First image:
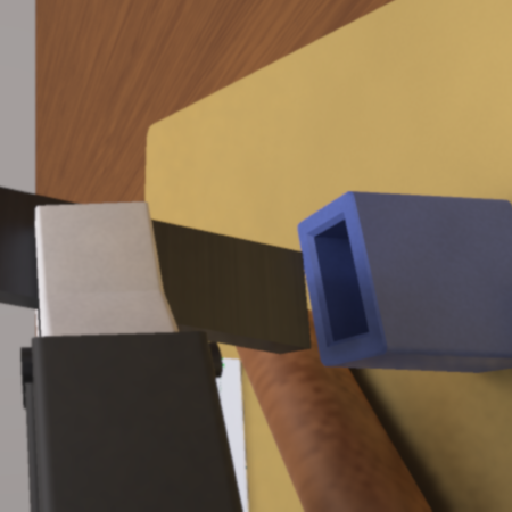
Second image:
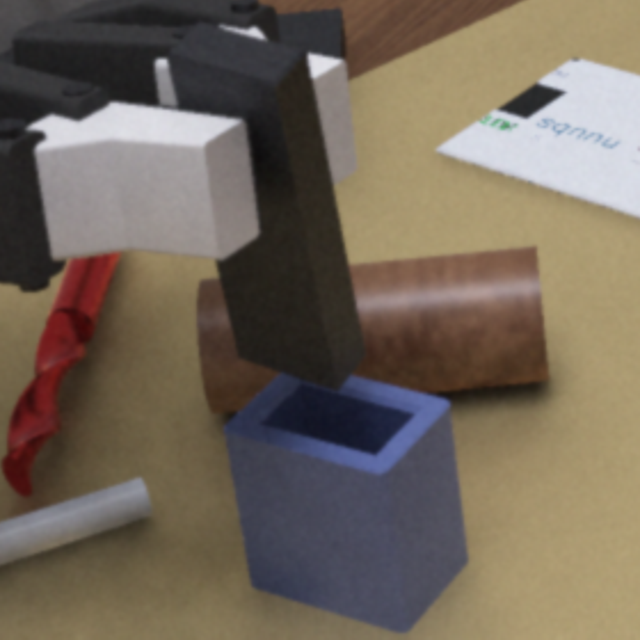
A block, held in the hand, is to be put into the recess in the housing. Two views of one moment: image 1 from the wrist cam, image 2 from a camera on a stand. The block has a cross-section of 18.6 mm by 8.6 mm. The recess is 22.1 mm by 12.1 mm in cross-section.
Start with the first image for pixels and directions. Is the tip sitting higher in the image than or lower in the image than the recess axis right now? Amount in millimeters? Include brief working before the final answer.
Tip at [293, 303], recess at [335, 280]
Gap along the axis ≈ 9.3 mm
Pushed straight in, it lands at [340, 305]
Its miss has a component of 25.4 px toward the bottom of the picture
Scale that way ≈ 5.15 px/mm
Offset = 25.4 / 5.15 = 4.9 mm
Final answer: Lower, 4.9 mm
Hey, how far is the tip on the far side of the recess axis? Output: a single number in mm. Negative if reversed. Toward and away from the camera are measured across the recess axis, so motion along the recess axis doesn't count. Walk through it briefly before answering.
The first image: tip at [293, 303], recess at [335, 280]
The second image: tip at [302, 358], recess at [336, 414]
Let g be the gap along the axis, d the offset away from the first image's camera, and s the offset downward in the first image
s ≈ 4.9 mm
In the first image it looks 7.3 mm out along the axis: 0.85 g + 0.52 d - 0.01 s = 7.3
In the second image it looks -4.0 mm across the axis (right is positive): 0.8 d - 0.61 s = -4.0
Solving: g = 9.4 mm, d = -1.3 mm
Final answer: -1.3
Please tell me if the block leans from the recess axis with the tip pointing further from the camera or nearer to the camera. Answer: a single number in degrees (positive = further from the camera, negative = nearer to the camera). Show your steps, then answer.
If it were straight, the block would be seen about 62° from end-on
It's seen about 53° from end-on
Its rear end leans 62 - 53 = 9° nearer to the camera, so its tip points further from the camera
Final answer: 9
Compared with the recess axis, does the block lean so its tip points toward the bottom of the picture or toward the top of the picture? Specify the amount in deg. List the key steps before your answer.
Tip at [293, 303]
50 mm back along its center line: [51, 255]
If it were straight, that would be at [39, 291]
The difference has a component of 36.4 px toward the top of the picture
At about 5.41 px/mm, that's 36.4 / 5.41 = 6.7 mm
Its rear end leans asin(6.7 / 50) = 8° that way, so its tip points toward the bottom of the picture
Final answer: Down, 8°
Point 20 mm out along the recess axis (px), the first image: [236, 275]
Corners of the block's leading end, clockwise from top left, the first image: [277, 264], [303, 255], [311, 346], [283, 352]
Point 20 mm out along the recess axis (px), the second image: [321, 309]
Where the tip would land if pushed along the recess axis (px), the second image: [310, 407]
